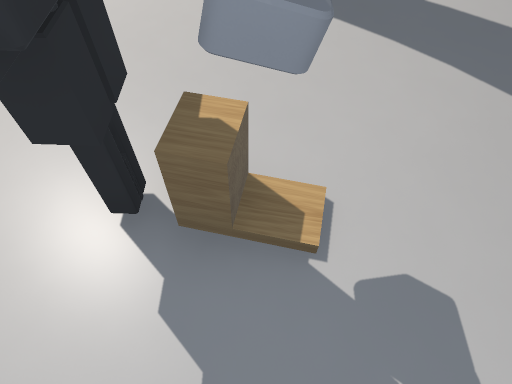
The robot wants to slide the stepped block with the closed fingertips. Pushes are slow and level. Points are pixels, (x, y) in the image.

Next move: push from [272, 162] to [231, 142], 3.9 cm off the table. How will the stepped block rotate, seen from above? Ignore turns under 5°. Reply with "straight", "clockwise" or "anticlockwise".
anticlockwise
